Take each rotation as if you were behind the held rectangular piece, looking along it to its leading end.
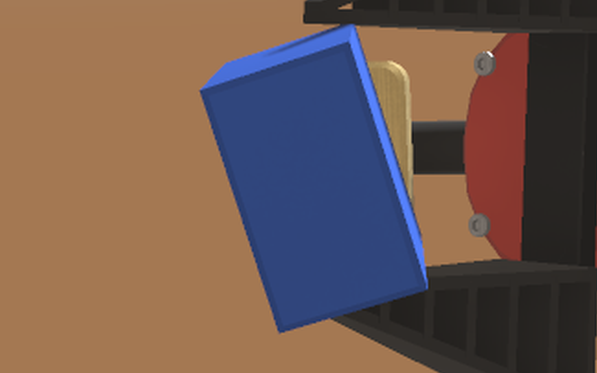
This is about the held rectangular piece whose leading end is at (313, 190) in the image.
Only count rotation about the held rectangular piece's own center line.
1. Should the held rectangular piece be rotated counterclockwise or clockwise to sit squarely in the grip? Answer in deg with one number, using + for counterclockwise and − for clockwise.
19
